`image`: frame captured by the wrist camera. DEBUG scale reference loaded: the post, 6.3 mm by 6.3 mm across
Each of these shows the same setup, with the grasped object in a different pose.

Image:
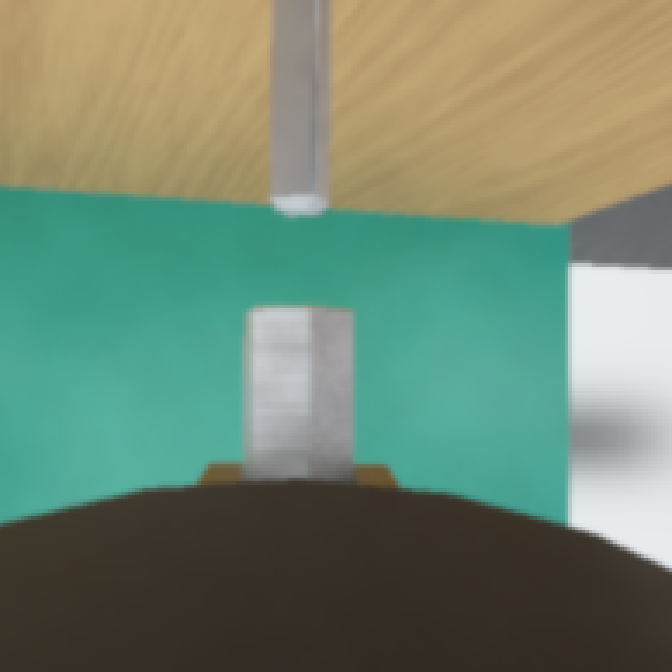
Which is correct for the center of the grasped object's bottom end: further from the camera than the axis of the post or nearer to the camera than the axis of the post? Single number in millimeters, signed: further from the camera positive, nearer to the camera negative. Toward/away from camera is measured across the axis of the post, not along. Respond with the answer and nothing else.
0

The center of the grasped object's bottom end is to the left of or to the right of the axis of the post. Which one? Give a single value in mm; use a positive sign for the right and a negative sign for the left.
0

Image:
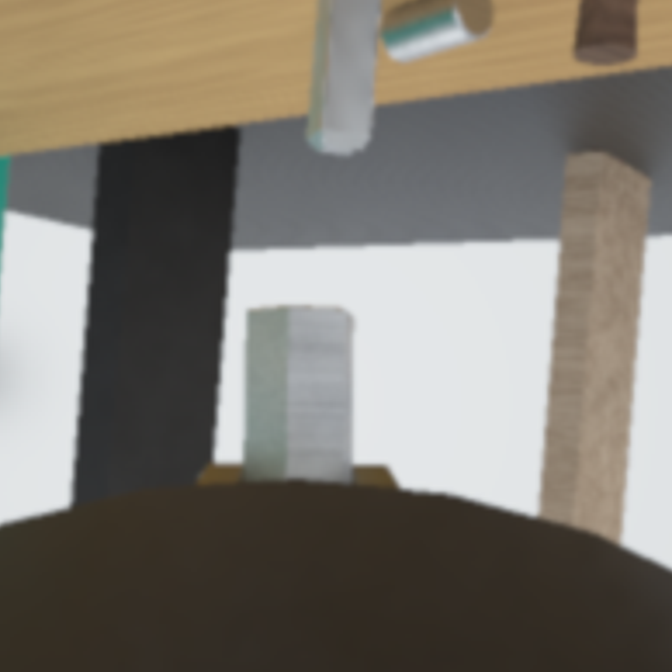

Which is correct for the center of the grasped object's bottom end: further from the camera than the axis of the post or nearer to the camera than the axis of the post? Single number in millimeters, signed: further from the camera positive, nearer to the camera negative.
+10

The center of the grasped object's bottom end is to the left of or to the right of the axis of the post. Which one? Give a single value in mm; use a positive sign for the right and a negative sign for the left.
-3

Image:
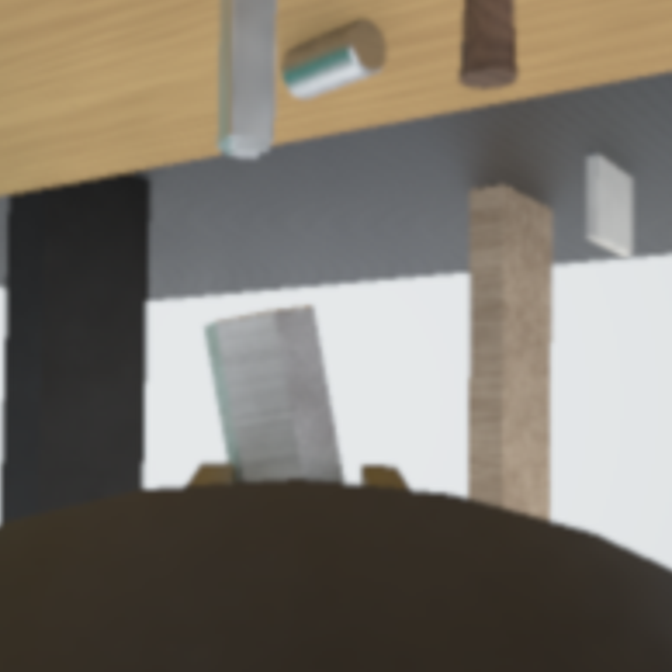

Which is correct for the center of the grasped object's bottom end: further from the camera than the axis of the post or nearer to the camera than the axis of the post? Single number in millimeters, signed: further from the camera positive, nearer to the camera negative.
-6

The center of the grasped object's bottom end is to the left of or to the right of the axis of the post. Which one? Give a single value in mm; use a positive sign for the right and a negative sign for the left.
+2

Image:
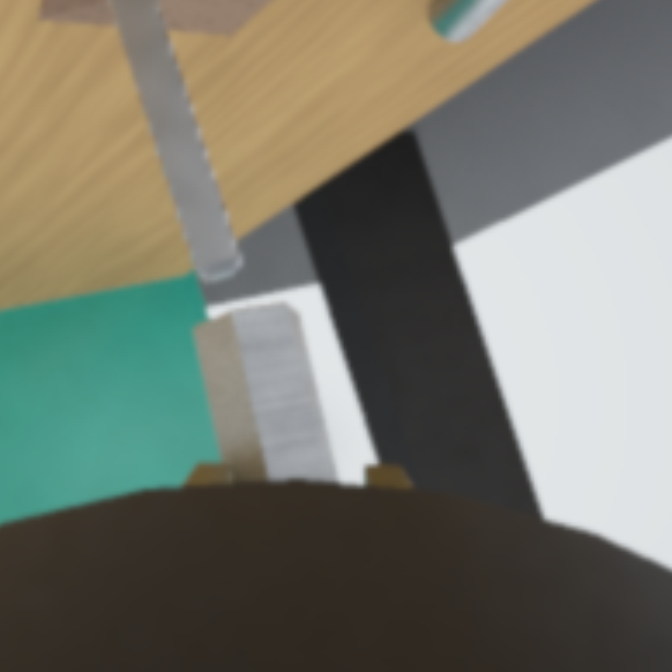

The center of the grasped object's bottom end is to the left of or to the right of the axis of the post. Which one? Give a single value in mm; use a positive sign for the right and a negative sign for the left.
+1

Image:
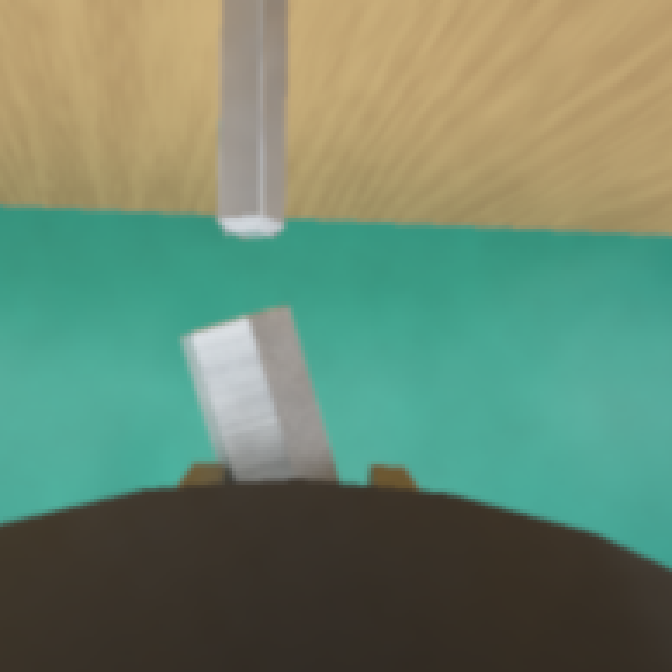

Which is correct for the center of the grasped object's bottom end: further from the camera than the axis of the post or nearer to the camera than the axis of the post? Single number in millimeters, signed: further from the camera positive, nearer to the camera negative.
+5

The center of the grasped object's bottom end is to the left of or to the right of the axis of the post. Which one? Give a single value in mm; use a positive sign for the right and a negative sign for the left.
-2

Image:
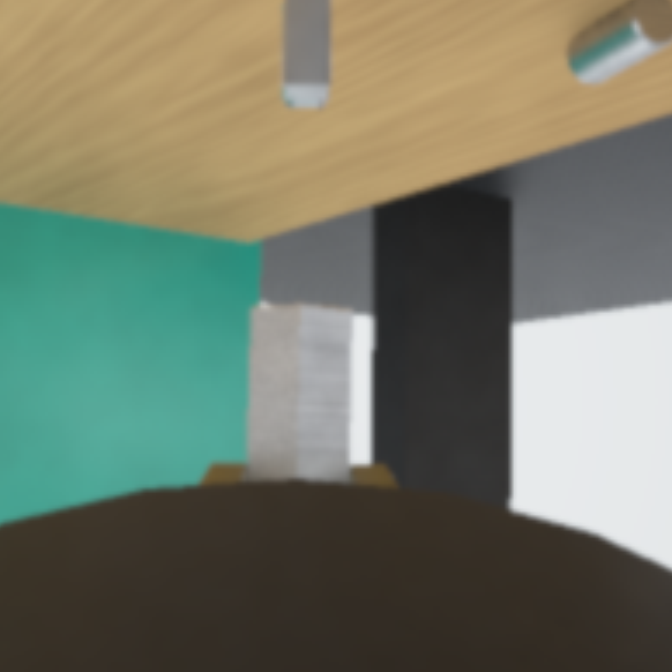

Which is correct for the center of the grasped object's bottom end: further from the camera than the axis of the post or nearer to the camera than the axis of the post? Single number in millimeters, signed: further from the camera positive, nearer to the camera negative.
-2

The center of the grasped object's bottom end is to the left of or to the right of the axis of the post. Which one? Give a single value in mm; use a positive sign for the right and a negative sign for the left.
0

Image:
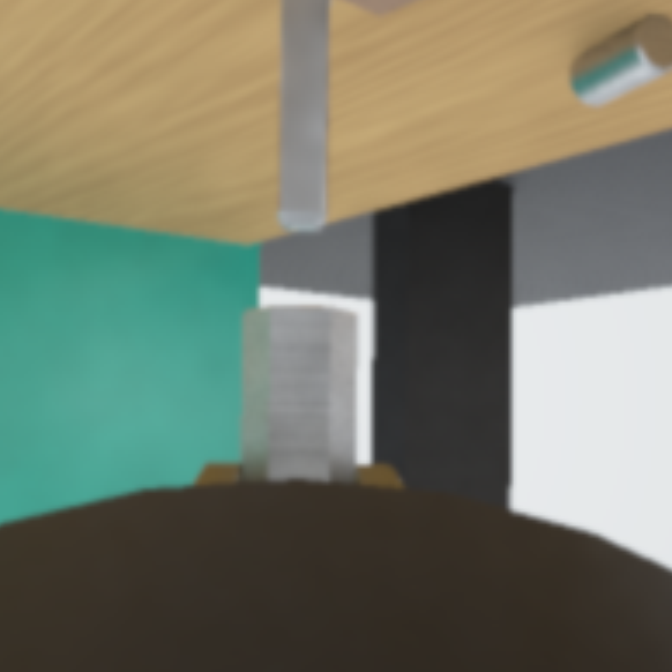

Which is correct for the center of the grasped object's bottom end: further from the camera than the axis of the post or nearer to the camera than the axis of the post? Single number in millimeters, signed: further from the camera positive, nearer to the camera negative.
0

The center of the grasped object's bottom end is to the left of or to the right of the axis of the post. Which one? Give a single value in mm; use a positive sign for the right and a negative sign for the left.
0

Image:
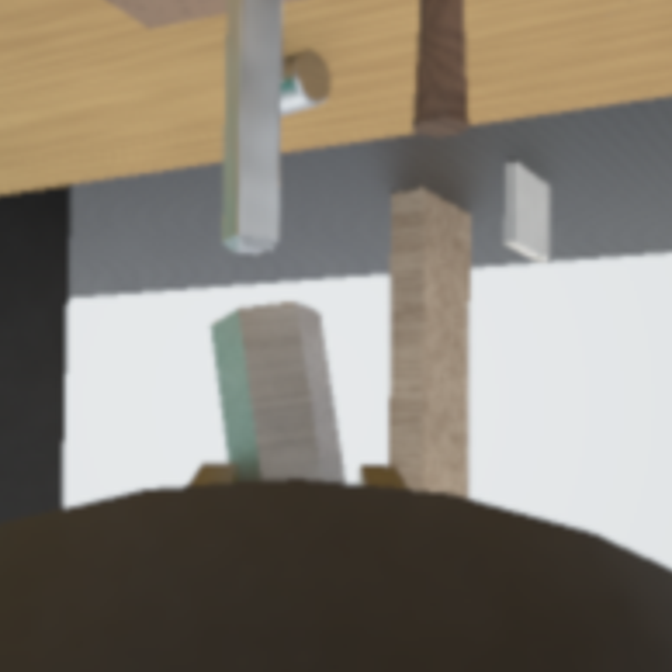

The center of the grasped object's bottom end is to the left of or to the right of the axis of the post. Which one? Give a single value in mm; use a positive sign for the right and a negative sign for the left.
+2
